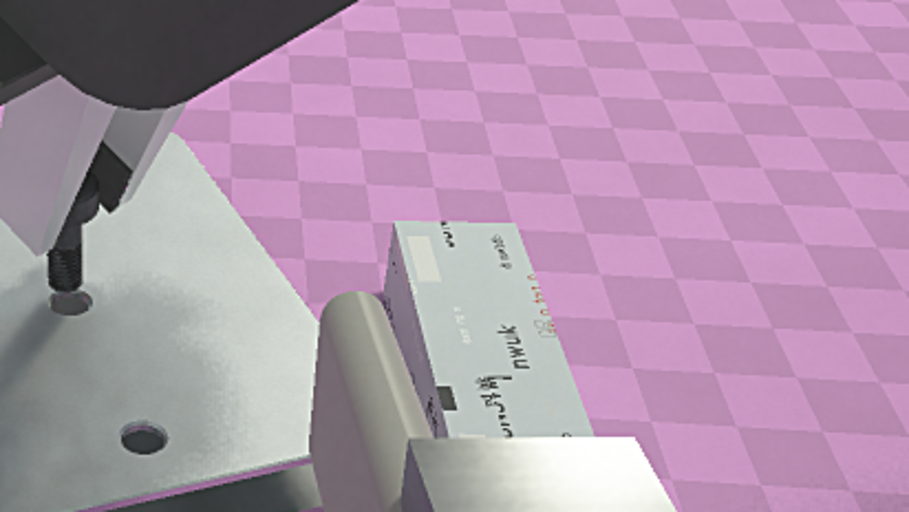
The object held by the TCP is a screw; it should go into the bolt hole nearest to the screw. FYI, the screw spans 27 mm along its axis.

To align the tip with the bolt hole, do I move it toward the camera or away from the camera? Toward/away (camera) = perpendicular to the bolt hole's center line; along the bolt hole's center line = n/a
toward

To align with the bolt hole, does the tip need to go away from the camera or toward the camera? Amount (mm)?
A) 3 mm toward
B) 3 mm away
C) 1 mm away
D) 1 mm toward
A

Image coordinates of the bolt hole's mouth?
(70, 302)

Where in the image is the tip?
(65, 282)

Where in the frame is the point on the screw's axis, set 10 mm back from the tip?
(64, 246)

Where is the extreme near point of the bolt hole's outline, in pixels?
(70, 314)

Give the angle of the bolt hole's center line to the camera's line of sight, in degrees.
52.7°

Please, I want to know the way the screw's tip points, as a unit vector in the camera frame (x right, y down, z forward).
[0.02, 0.81, 0.59]

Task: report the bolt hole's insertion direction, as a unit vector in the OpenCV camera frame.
[0.00, 0.83, 0.55]

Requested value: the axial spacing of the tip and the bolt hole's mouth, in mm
3 mm

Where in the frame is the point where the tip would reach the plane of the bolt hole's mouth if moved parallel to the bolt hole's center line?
(65, 292)

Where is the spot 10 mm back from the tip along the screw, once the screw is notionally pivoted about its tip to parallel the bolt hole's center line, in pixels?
(65, 245)
